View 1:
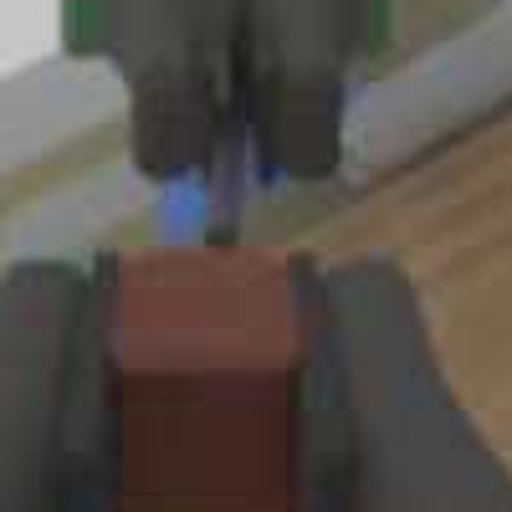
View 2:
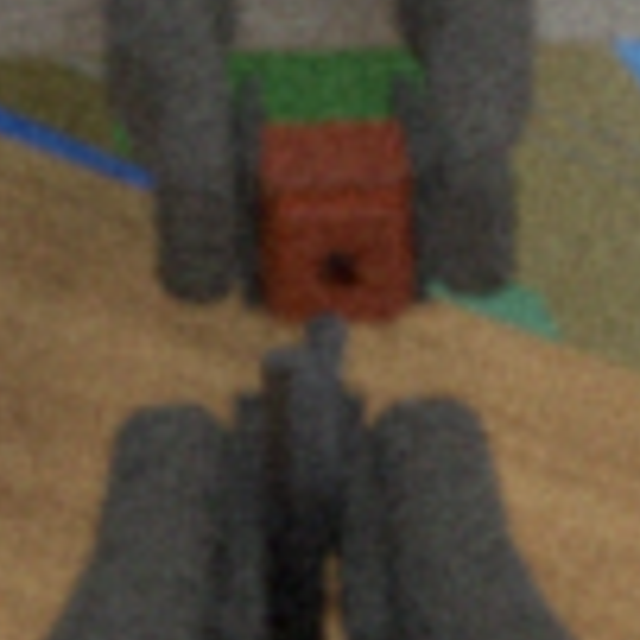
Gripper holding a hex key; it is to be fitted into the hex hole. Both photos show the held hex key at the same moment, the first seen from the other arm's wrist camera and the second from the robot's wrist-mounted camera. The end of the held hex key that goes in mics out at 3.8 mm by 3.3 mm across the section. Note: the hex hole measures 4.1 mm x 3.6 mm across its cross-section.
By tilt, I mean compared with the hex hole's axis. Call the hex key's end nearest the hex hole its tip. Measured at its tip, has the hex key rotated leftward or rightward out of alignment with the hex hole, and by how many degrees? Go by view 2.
Rightward, 3°
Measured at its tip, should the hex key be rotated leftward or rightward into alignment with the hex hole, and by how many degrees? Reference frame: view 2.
Leftward, 3°
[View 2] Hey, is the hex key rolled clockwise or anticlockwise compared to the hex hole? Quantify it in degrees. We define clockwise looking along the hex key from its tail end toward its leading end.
Hard to tell from this view: somewhere between 10° clockwise and 19° anticlockwise. A closer look or another angle would help.
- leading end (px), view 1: (219, 242)
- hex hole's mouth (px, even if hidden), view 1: (204, 307)
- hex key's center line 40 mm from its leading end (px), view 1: (235, 112)
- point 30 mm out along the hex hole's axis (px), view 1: (204, 185)
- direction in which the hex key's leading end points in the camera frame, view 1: [-0.05, 0.23, -0.97]
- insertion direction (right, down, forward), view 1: [0.00, 0.23, -0.97]
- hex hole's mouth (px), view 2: (338, 269)
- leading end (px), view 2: (326, 331)
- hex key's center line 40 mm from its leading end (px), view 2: (304, 571)
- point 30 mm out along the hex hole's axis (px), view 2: (350, 410)
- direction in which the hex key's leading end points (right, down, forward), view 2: [0.04, -0.26, 0.97]
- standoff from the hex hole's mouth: 14.4 mm
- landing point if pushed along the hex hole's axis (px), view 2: (322, 270)
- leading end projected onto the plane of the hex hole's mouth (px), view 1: (221, 307)
